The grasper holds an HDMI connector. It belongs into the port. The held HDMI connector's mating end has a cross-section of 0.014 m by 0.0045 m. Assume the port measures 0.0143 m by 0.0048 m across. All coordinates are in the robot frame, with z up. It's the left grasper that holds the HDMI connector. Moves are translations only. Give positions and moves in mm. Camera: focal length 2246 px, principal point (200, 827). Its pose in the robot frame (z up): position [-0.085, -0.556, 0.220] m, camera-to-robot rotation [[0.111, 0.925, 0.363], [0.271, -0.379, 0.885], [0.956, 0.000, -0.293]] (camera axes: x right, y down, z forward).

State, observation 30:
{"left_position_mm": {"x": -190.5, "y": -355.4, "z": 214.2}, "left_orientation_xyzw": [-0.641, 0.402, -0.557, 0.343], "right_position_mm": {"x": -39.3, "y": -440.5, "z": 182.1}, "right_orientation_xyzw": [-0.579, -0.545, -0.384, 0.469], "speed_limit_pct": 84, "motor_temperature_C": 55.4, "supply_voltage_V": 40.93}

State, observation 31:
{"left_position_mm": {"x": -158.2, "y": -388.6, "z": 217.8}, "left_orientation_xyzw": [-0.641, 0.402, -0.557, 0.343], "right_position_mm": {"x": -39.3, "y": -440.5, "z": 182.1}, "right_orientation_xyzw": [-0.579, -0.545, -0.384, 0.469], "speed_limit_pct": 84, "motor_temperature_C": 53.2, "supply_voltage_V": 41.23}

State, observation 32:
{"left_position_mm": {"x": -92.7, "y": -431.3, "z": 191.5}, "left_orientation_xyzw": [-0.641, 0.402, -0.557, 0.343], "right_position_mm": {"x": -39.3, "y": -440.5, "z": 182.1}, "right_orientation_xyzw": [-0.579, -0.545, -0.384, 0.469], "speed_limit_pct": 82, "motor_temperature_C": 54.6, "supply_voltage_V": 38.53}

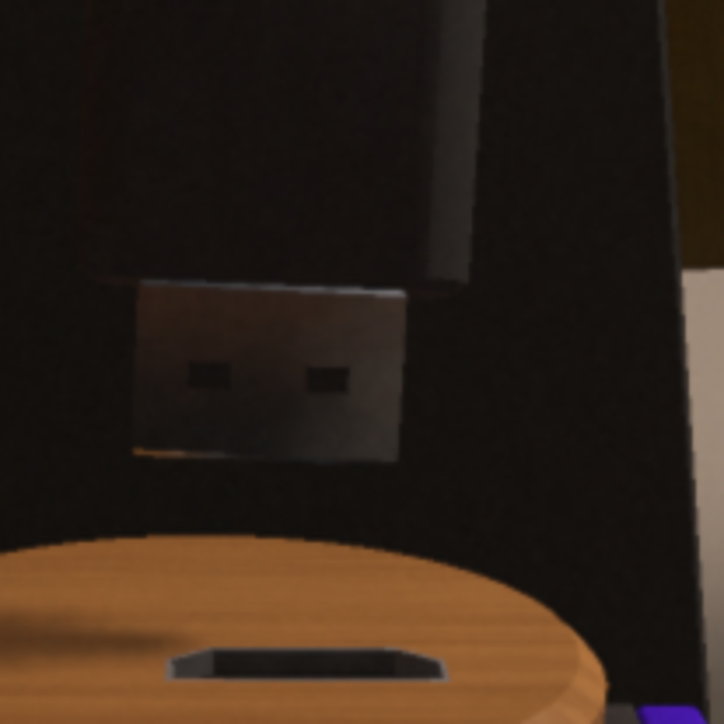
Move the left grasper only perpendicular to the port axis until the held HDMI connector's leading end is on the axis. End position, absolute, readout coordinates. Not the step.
{"x": -92.3, "y": -435.5, "z": 195.0}
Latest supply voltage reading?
38.53 V
